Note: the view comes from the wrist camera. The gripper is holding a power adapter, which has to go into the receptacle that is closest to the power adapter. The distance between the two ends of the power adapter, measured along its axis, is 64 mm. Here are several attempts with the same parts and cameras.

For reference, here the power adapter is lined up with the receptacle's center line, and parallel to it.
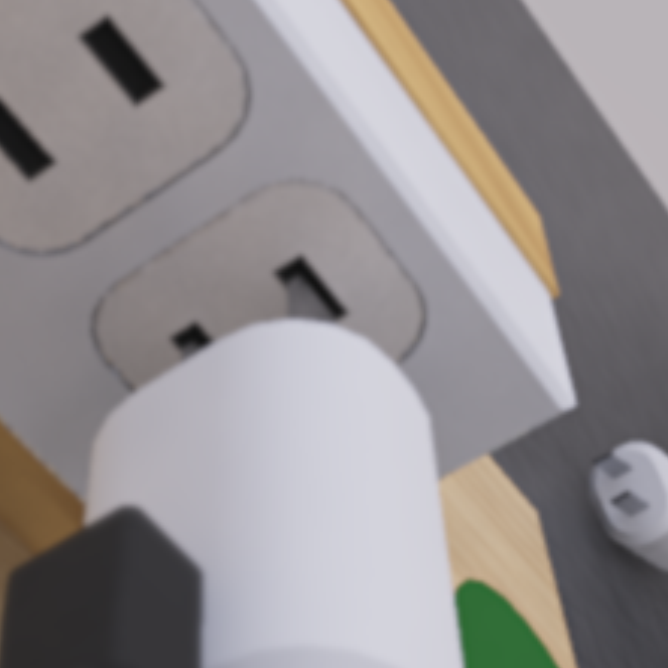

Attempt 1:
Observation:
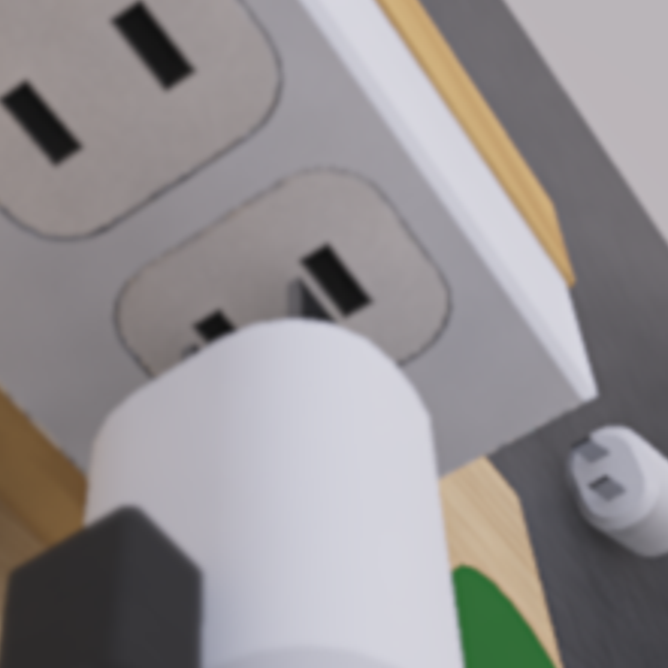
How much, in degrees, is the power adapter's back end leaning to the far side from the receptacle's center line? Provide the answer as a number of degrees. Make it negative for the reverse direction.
-1
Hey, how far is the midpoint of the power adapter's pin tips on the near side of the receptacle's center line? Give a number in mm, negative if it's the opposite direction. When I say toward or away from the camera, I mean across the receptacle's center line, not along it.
-1
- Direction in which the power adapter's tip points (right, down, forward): [0.00, -0.65, 0.76]
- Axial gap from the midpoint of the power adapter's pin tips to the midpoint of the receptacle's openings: 1 mm

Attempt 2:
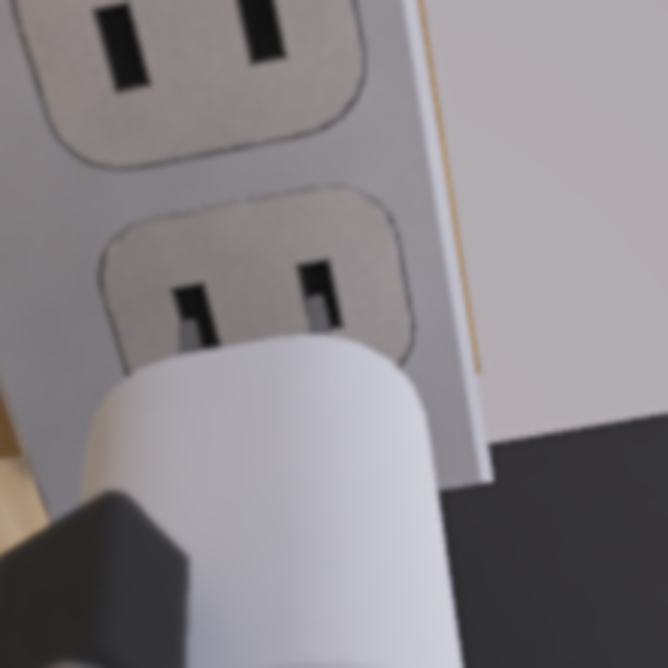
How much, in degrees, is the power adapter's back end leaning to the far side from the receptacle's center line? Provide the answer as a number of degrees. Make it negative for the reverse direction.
0
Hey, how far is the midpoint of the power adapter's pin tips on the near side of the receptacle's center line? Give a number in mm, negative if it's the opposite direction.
0
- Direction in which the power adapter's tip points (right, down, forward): [0.00, -0.65, 0.76]
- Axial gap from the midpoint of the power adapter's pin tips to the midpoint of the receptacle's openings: 5 mm
